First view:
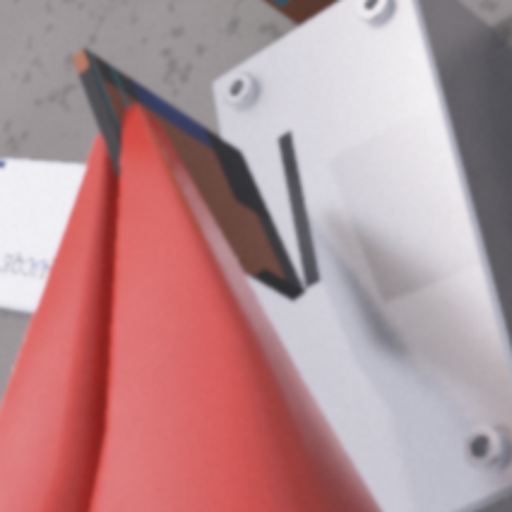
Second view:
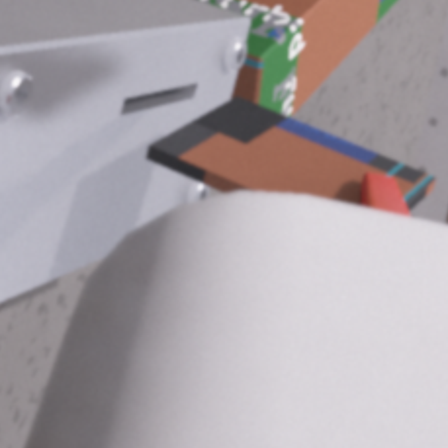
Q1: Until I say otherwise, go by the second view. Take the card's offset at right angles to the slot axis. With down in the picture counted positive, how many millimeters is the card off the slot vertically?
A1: 2 mm
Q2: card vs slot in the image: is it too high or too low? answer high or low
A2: low
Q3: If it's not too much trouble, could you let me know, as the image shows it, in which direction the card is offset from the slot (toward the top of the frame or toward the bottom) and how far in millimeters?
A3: Toward the bottom of the frame, 2 mm
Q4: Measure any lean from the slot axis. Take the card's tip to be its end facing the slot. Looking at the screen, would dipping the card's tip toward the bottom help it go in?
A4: Yes
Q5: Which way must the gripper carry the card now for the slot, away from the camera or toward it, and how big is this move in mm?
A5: Away from the camera, 7 mm.
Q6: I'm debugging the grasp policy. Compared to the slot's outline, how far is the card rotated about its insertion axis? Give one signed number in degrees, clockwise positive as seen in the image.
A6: -11°
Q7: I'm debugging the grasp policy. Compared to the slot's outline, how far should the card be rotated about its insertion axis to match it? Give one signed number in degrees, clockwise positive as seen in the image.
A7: 11°
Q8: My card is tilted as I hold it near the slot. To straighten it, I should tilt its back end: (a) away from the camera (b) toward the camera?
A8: a
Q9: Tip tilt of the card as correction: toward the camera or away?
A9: As correction, the tip should be tilted 2° toward the camera.
